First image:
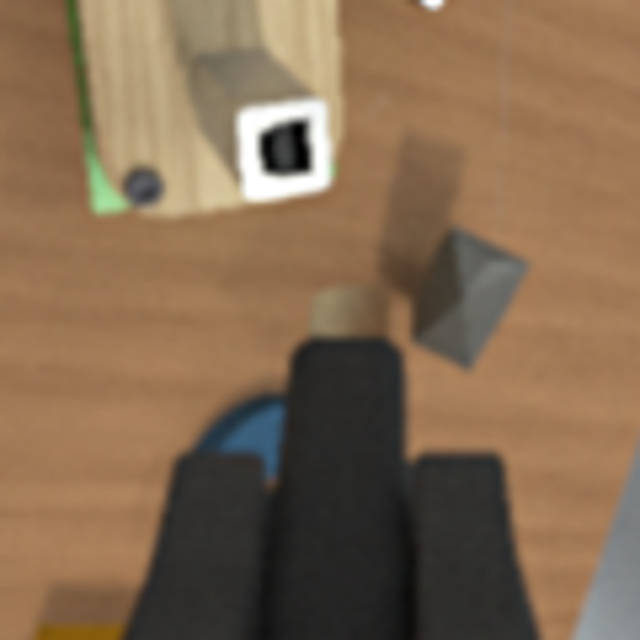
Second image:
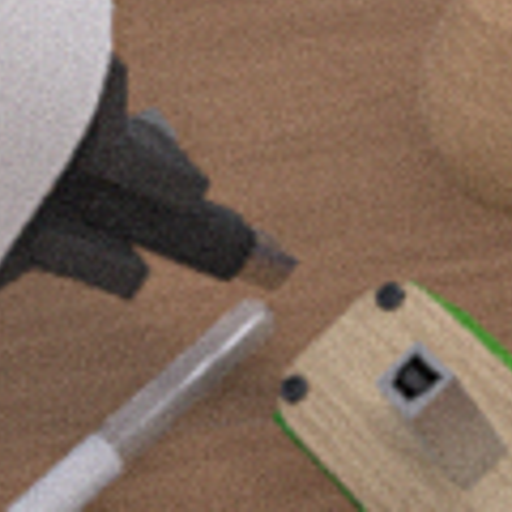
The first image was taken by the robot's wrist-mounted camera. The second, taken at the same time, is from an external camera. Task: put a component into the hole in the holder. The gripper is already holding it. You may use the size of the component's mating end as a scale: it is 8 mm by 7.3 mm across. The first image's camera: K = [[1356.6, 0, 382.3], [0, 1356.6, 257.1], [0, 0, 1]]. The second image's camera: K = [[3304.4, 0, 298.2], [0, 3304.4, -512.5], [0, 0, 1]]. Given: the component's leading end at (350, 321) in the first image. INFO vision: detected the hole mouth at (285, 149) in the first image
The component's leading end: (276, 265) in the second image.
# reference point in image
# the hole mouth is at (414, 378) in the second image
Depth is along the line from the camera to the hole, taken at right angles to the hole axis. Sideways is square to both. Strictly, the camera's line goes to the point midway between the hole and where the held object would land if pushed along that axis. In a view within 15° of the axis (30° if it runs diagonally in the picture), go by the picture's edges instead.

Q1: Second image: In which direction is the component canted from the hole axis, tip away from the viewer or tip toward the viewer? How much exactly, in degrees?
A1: Away, 3°
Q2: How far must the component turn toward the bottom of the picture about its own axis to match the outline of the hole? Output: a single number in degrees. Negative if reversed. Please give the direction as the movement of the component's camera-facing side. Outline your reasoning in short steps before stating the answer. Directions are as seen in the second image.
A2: Across its tip, its midline runs from (264, 283) to (288, 248)
Matched to the hole, that would run from (264, 283) to (287, 247)
So it's rolled about 2° toward the bottom of the picture
Answer: -2
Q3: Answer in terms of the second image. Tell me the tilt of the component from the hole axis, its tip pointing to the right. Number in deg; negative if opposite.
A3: 20
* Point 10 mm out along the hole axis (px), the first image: (308, 176)
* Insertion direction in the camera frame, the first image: [-0.35, -0.39, 0.85]
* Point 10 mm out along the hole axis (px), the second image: (393, 349)
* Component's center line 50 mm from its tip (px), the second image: (79, 184)
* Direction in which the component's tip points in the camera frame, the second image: [0.63, 0.42, 0.66]
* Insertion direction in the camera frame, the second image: [0.40, 0.68, 0.61]
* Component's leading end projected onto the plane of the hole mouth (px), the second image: (384, 408)
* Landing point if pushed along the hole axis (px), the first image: (228, 159)
